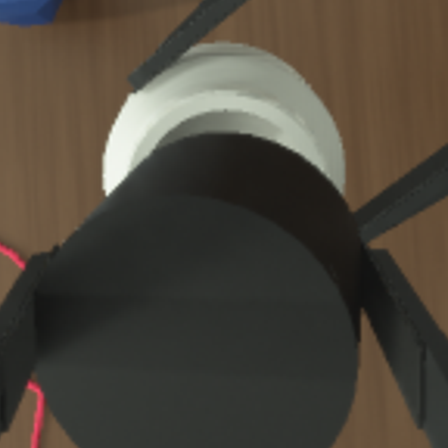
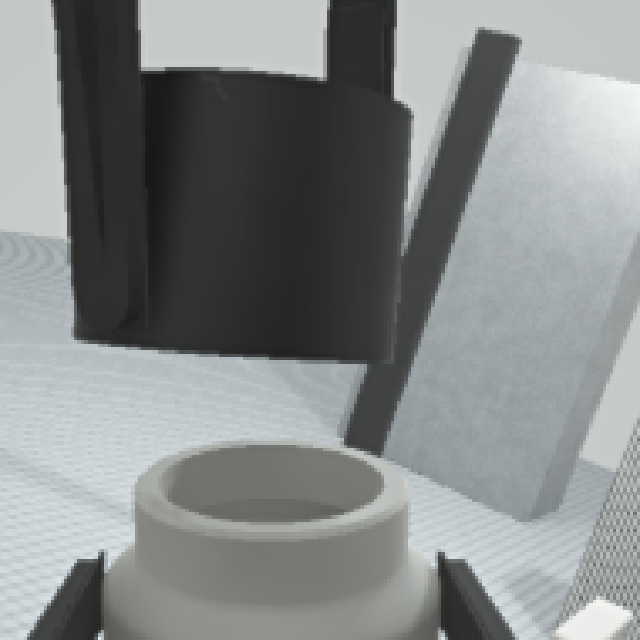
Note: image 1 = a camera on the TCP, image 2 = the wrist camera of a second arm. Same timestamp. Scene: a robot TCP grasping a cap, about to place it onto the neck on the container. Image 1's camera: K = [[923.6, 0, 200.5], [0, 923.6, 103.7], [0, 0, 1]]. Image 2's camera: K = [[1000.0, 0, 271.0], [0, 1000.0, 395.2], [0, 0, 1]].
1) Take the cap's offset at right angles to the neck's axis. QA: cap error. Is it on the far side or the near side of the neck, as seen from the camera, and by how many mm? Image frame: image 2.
Far side, 4.1 mm
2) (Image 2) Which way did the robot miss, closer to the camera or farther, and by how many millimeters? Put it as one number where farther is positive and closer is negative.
+4.1 mm
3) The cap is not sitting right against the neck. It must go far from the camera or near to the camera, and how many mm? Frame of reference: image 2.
Near to the camera, by 4.1 mm.
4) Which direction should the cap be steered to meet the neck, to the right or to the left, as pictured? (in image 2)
It should be steered to the right.
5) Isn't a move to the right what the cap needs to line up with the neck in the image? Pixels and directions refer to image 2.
Yes
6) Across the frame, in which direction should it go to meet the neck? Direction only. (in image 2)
right
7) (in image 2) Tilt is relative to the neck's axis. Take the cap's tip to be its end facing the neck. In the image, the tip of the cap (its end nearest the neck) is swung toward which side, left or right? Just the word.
left
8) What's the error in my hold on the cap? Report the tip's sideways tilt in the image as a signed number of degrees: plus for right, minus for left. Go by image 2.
-4°
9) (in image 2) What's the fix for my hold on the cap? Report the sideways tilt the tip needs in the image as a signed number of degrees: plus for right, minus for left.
4°
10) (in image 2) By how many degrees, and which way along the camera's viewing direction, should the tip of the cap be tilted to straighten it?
11° away from the camera
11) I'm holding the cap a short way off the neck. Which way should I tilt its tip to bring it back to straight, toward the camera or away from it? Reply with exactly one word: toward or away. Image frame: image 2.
away
